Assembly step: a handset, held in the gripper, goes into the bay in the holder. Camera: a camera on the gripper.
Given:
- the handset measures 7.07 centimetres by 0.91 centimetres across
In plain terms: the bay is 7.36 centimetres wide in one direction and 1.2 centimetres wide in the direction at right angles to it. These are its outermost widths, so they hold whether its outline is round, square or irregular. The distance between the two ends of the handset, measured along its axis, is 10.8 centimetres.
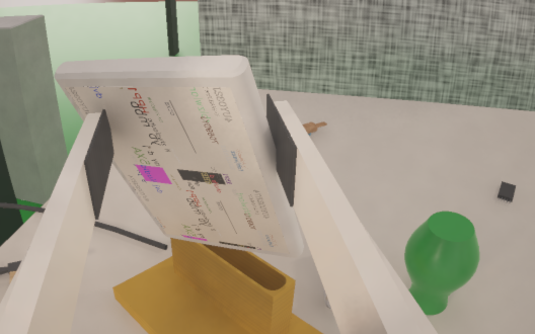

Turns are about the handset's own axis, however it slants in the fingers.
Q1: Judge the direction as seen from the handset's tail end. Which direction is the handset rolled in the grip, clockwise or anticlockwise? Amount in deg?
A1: 25° clockwise

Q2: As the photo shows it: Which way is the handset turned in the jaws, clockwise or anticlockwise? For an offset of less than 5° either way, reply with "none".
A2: Clockwise

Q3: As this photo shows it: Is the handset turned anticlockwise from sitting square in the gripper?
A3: No
